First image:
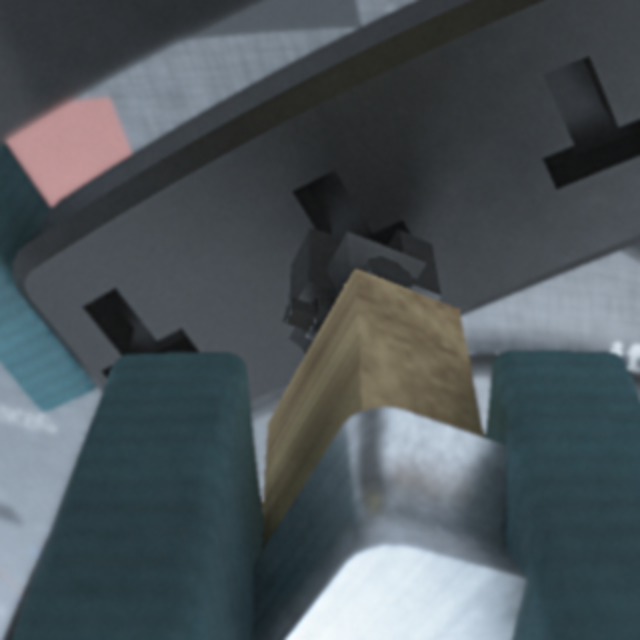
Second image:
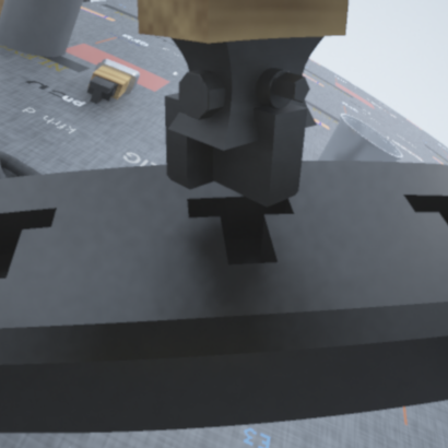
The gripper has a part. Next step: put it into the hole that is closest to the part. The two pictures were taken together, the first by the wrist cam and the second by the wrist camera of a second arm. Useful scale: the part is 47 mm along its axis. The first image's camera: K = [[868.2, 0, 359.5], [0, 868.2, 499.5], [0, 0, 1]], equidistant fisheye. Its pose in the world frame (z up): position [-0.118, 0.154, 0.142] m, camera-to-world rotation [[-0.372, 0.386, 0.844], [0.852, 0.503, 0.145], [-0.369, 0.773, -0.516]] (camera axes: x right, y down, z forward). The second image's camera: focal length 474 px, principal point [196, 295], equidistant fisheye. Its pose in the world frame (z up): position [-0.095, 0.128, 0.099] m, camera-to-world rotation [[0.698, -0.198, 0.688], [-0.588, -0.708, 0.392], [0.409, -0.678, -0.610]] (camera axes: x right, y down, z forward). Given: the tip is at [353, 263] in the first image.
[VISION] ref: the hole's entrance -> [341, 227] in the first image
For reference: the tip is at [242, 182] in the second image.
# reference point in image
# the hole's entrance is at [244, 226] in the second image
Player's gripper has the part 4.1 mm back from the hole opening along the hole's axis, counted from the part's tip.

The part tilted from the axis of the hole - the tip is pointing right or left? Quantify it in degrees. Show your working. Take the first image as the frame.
Tip at [353, 263]
30 mm back along its center line: [363, 482]
If it were straight, that would be at [348, 447]
The difference has a component of 17.5 px right
At about 13.18 px/mm, that's 17.5 / 13.18 = 1.3 mm
Its back end leans asin(1.3 / 30) = 2° that way, so its tip points left
Answer: left, 2 deg
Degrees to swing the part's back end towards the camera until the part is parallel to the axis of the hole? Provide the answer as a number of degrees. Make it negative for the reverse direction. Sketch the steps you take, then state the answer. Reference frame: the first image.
If it were straight, the part would be seen about 27° from end-on
It's seen about 34° from end-on
Its back end leans 34 - 27 = 7° farther from the camera, so its tip points closer to the camera
Answer: +7
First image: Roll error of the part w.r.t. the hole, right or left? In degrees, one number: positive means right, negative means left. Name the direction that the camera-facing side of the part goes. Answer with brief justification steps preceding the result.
Across its tip, its midline runs from [302, 245] to [401, 282]
Matched to the hole, that would run from [326, 223] to [378, 302]
So it's rolled about 36° left
Answer: -36
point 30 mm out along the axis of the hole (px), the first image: [332, 390]
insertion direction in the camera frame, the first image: [0.01, -0.67, 0.74]
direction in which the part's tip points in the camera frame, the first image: [-0.03, -0.76, 0.65]
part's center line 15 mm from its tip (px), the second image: [248, 46]
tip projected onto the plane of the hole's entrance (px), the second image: [241, 213]
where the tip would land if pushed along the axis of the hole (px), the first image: [353, 246]
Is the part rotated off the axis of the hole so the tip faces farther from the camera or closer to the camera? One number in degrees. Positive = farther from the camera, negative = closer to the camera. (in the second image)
-7
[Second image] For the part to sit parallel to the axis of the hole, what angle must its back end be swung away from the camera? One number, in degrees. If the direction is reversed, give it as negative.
-7
